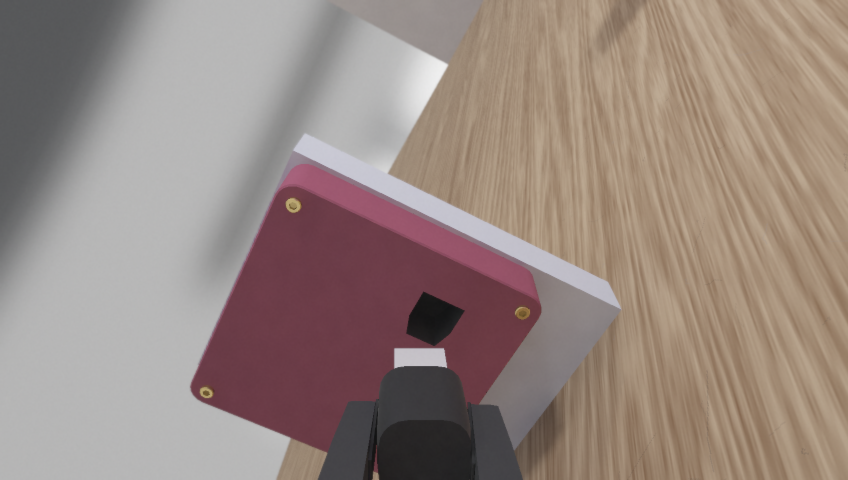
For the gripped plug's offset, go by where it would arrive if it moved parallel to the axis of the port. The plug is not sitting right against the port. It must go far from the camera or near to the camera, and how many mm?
Near to the camera, by 6 mm.

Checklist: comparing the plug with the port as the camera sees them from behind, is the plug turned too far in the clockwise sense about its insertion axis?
No

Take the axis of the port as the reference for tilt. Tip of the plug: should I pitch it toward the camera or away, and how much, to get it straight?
Toward, 9.8°

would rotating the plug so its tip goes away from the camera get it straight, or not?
no

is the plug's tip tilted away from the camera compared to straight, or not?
yes

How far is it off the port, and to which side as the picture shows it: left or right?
3 mm to the left

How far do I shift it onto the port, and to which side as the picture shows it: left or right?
3 mm to the right

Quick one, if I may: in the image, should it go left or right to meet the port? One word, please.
right

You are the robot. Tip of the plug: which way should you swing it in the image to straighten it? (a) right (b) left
a
